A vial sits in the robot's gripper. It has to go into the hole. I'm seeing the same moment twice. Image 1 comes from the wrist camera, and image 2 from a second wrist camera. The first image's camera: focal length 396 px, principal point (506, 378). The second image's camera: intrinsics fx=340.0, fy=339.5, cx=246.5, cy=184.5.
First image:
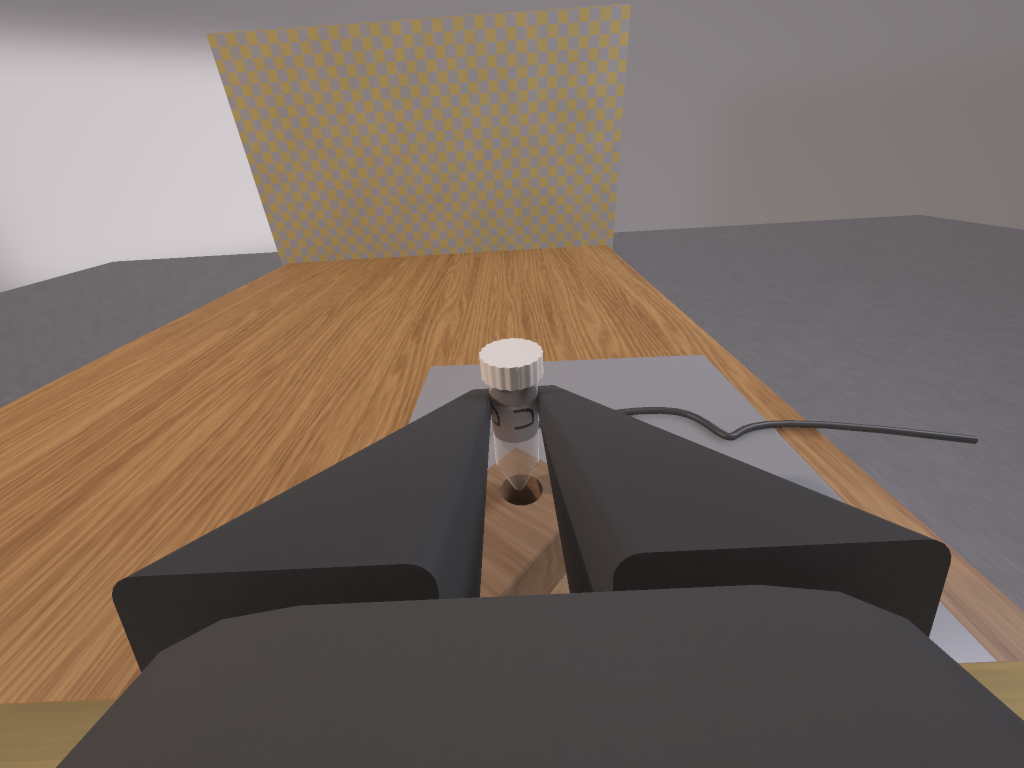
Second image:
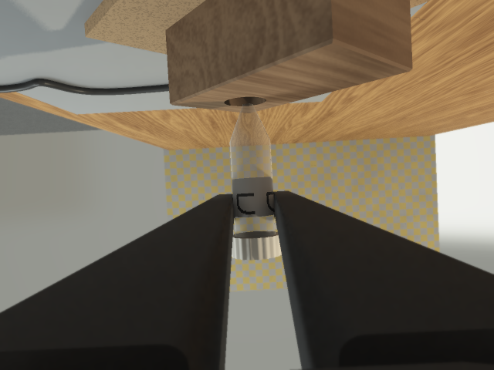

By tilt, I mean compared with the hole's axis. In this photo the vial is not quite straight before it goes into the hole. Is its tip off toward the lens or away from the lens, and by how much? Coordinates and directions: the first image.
Away from the lens, 2°
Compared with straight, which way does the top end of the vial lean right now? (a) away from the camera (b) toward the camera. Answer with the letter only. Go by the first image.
b
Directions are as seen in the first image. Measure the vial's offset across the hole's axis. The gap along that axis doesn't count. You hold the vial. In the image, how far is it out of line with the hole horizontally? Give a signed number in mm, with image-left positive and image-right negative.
+0.9 mm
